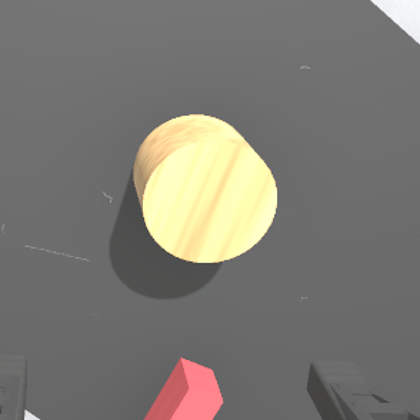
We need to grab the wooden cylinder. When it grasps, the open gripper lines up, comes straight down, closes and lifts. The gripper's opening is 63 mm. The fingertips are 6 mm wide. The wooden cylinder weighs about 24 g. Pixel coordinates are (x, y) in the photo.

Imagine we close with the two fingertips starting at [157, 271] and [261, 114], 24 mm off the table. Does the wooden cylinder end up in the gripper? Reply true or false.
true
